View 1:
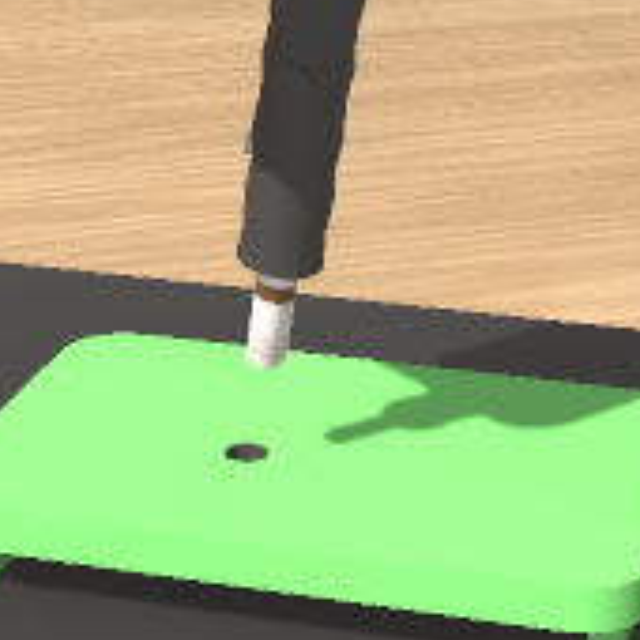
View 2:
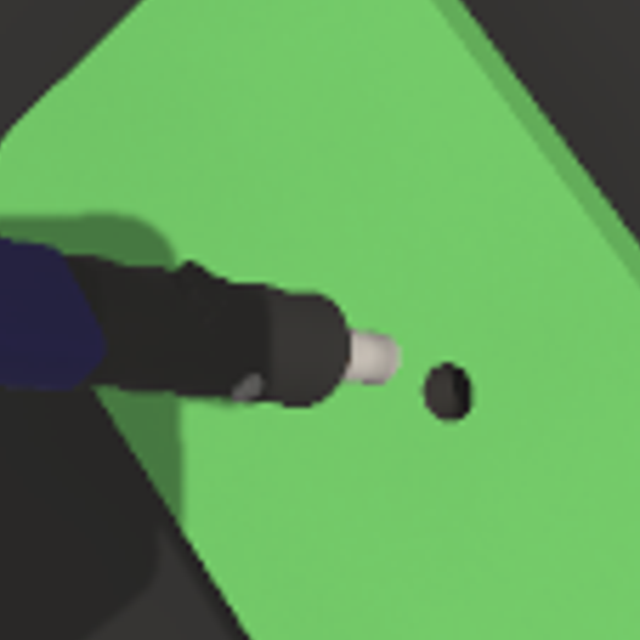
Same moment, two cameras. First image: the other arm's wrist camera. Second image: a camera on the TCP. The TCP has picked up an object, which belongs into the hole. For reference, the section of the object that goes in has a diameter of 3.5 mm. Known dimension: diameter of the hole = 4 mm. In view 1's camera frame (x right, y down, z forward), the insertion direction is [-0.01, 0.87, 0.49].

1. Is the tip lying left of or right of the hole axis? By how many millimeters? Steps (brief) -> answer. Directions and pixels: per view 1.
Tip at (265, 358), hole at (246, 452)
Gap along the axis ≈ 10.7 mm
Pushed straight in, it lands at (266, 468)
Its miss has a component of 19.6 px right
Scale that way ≈ 10.89 px/mm
Offset = 19.6 / 10.89 = 1.8 mm
Answer: Right, 1.8 mm

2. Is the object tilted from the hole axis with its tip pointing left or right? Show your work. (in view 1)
Tip at (265, 358)
20 mm back along its center line: (295, 149)
If it were straight, that would be at (263, 134)
The difference has a component of 31.5 px right
At about 12.08 px/mm, that's 31.5 / 12.08 = 2.6 mm
Its rear end leans asin(2.6 / 20) = 7° that way, so its tip points left
Answer: Left

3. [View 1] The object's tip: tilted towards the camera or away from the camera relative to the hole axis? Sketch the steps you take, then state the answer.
If it were straight, the object would be seen about 68° from end-on
It's seen about 60° from end-on
Its rear end leans 68 - 60 = 8° towards the camera, so its tip points away from the camera
Answer: Away

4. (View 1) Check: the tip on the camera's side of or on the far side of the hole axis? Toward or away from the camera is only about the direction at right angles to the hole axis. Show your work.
View 1: tip at (265, 358), hole at (246, 452)
View 2: tip at (379, 359), hole at (448, 392)
Let g be the gap along the axis, d the offset away from view 1's camera, and s the offset to the right in view 1
s ≈ 1.8 mm
In view 1 it looks 8.3 mm out along the axis: 0.91 g + 0.42 d = 8.3
In view 2 it looks -3.5 mm across the axis (down is positive): 0.63 d - 0.78 s = -3.5
Solving: g = 10.7 mm, d = -3.3 mm
Answer: Camera's side
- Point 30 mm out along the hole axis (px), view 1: (242, 131)
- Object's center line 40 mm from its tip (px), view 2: (16, 312)
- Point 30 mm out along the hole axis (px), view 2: (221, 462)
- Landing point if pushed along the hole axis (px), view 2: (452, 339)
